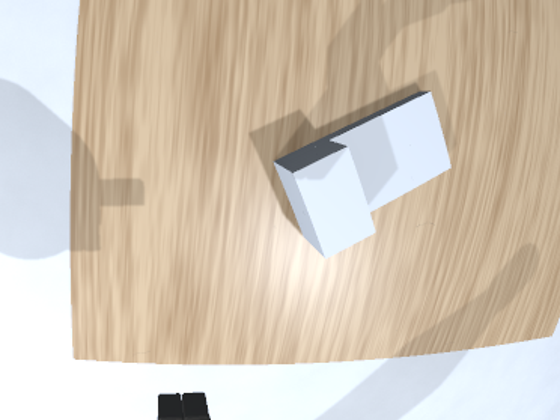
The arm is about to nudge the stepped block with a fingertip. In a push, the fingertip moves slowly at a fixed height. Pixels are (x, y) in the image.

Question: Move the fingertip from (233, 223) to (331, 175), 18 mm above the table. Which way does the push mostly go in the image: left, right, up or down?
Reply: right

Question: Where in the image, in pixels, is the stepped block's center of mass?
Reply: (354, 176)

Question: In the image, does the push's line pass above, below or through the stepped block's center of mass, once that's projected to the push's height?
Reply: Above it

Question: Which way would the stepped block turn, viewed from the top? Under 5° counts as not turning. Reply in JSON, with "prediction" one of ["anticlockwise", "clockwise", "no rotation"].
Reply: {"prediction": "clockwise"}
